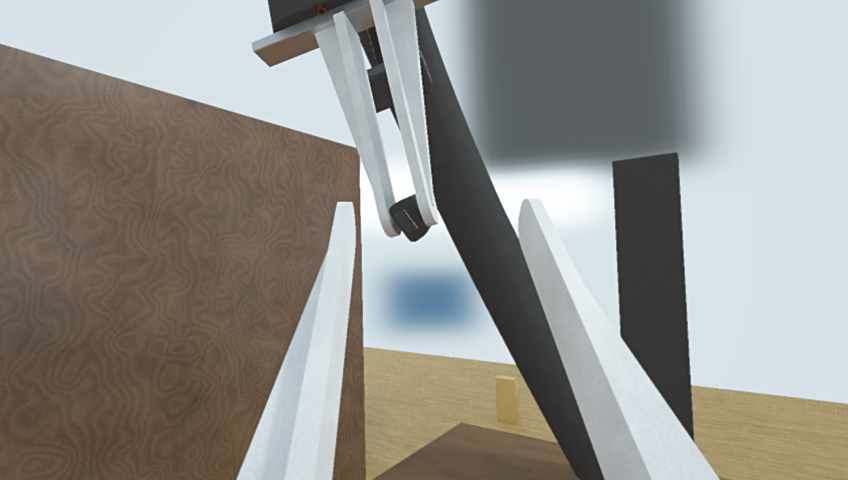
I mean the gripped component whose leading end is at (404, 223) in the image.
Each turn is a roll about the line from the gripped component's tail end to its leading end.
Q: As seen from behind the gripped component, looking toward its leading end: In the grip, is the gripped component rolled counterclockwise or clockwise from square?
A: Clockwise
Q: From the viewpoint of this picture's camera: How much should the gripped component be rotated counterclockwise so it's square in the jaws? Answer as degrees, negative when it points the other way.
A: -20
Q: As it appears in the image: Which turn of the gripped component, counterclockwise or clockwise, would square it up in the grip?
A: Clockwise
